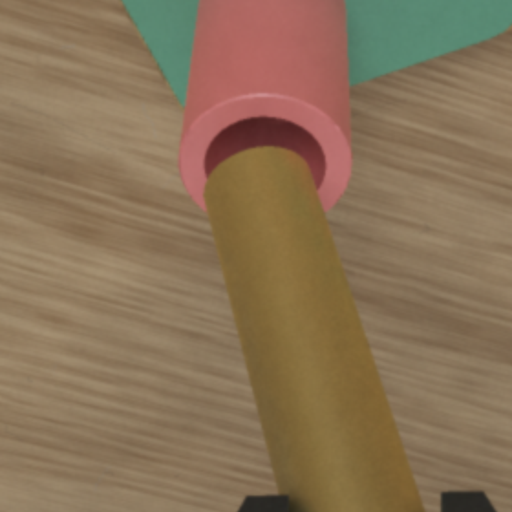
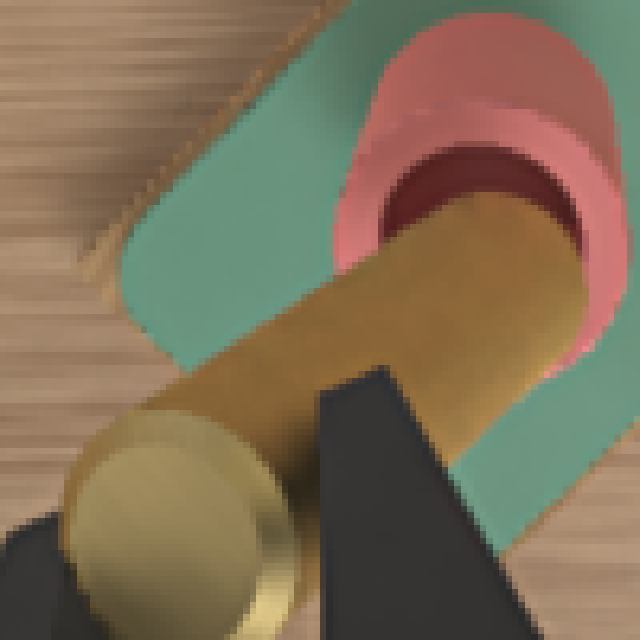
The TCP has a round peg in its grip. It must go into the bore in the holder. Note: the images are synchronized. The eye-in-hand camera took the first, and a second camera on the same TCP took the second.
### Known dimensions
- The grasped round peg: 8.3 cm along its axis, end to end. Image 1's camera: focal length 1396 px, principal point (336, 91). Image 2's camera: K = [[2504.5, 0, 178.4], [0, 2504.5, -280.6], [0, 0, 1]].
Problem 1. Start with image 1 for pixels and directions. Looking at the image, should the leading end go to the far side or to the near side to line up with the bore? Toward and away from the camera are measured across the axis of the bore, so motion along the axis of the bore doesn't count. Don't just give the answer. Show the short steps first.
Image 1: leading end at (255, 178), bore at (265, 166)
Image 2: leading end at (501, 281), bore at (480, 246)
Let g be the gap along the axis, d the offset away from image 1's camera, and s the offset to the right in image 1
s ≈ -1.6 mm
In image 1 it looks 2.2 mm out along the axis: 0.61 g + 0.79 d = 2.2
In image 2 it looks 3.2 mm out along the axis: 0.26 g - 0.87 d + 0.43 s = 3.2
Solving: g = 6.8 mm, d = -2.4 mm
So: Far side

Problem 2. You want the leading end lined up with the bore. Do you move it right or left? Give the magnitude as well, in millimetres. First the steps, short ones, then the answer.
Leading end at (255, 178), bore at (265, 166)
Gap along the axis ≈ 6.9 mm
Pushed straight in, it lands at (256, 154)
Its miss has a component of 9.2 px left
Scale that way ≈ 5.62 px/mm
Offset = 9.2 / 5.62 = 1.6 mm
So: Right, 1.6 mm

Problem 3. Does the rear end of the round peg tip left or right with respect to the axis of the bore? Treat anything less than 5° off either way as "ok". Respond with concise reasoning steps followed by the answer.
Leading end at (255, 178)
50 mm back along its center line: (325, 415)
If it were straight, that would be at (243, 392)
The difference has a component of 83.5 px right
At about 6.86 px/mm, that's 83.5 / 6.86 = 12.2 mm
Its rear end leans asin(12.2 / 50) = 14° that way, so its leading end points left
So: Right

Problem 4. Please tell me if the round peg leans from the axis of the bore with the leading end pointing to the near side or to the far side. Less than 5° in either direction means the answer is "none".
Near side
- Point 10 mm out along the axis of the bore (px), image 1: (263, 201)
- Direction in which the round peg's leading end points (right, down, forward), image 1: [-0.25, -0.65, 0.71]
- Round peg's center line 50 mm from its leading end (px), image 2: (328, 419)
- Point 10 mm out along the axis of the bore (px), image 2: (477, 272)
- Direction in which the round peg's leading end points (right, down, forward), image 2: [0.41, -0.03, 0.91]
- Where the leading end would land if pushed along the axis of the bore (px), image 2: (503, 263)

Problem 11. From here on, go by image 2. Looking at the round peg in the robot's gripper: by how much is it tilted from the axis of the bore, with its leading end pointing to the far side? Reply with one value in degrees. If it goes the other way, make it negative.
0
